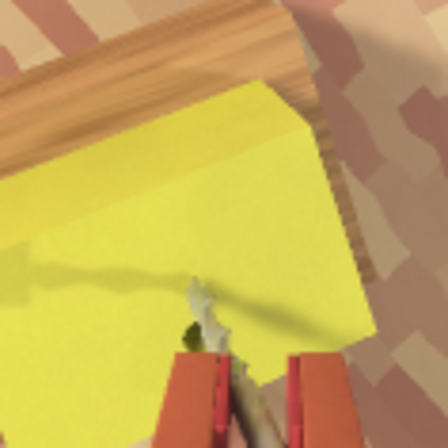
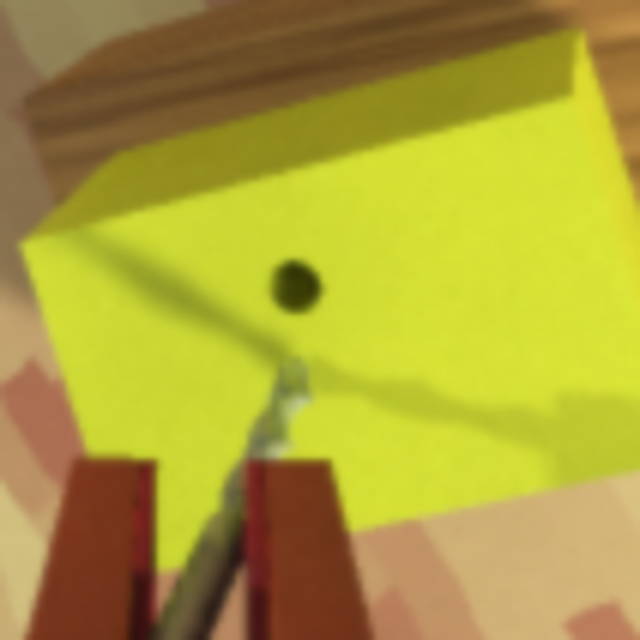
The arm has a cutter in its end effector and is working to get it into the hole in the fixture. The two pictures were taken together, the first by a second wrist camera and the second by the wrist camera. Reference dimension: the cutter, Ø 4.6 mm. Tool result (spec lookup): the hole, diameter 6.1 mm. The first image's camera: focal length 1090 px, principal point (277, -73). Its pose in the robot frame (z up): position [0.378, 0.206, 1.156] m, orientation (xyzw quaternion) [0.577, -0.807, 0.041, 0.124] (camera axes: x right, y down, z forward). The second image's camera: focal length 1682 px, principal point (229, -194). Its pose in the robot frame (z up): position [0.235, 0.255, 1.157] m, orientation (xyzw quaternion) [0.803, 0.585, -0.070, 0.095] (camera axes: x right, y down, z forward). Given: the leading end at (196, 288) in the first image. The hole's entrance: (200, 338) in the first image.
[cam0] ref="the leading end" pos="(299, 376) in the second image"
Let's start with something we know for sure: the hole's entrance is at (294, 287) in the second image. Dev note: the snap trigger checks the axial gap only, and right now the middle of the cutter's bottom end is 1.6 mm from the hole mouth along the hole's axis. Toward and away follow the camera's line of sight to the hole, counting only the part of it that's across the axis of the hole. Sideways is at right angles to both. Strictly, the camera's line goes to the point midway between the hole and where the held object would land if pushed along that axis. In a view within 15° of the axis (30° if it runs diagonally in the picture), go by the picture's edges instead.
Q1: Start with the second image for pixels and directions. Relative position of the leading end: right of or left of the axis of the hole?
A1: Right
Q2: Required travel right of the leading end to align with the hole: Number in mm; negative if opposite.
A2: -4.7
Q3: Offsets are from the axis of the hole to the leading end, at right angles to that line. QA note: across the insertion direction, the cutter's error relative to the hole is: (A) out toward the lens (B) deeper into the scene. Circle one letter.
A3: B
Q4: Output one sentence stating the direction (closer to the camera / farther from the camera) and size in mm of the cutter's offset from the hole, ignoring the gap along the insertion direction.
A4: The cutter is 8.1 mm farther from the camera.
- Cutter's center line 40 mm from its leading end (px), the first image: (249, 407)
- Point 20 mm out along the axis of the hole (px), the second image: (257, 358)
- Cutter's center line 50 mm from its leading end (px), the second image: (186, 623)
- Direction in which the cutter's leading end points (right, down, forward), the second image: [0.22, -0.07, 0.97]
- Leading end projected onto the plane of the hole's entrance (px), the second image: (302, 370)
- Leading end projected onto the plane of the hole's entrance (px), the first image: (195, 285)
